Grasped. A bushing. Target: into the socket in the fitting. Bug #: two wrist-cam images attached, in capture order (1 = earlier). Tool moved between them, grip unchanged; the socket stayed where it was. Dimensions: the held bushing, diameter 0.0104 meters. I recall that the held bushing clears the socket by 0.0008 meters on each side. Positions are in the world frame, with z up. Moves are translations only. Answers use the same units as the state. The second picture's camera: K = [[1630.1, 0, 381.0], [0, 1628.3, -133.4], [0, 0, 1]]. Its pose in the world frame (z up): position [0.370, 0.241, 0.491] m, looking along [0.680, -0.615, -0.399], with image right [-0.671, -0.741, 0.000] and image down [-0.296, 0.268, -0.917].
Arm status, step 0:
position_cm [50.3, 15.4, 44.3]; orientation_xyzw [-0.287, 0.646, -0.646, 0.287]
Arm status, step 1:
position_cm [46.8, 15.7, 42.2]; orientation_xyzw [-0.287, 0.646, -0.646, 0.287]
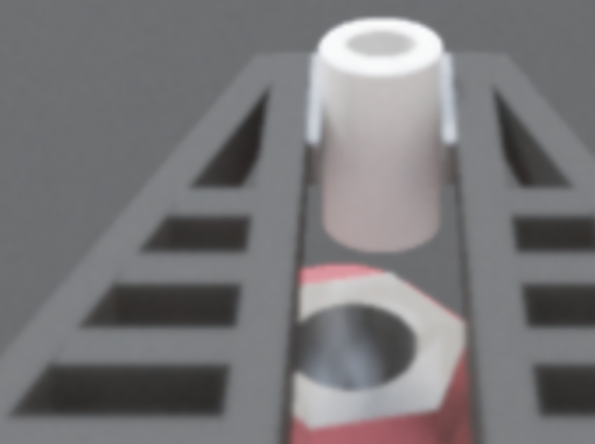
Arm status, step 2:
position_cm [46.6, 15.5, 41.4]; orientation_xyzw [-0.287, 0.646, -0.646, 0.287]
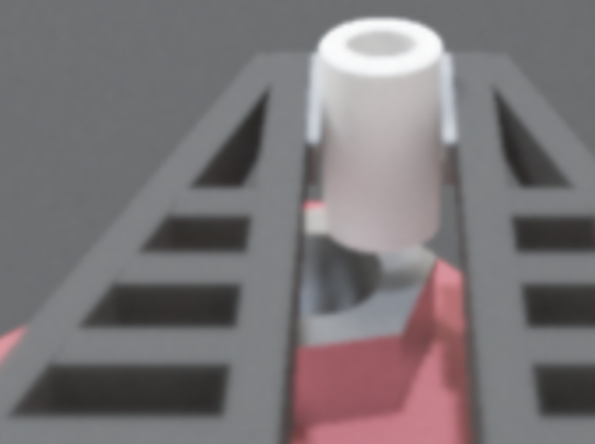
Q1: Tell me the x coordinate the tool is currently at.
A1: 46.6 cm
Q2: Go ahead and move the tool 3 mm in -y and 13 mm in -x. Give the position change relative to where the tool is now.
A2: [-1.3, -0.3, 0.0]
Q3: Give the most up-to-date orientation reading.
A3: [-0.287, 0.646, -0.646, 0.287]
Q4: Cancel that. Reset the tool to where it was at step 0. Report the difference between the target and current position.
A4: [3.7, -0.1, 2.9]
